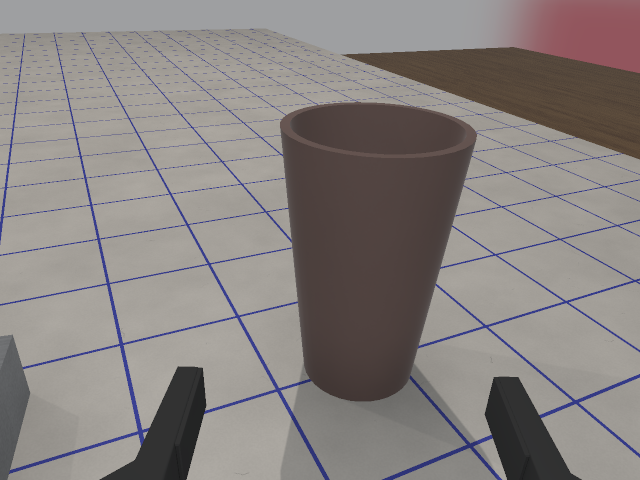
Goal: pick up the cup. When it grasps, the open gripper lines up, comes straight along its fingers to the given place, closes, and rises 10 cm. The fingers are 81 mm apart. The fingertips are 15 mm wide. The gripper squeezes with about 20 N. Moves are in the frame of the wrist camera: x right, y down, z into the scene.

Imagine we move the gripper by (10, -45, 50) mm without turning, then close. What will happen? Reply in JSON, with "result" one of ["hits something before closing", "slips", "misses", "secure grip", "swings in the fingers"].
{"result": "secure grip"}

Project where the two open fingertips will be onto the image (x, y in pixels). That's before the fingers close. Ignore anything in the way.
(261, 231) and (473, 239)

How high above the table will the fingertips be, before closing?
70 mm
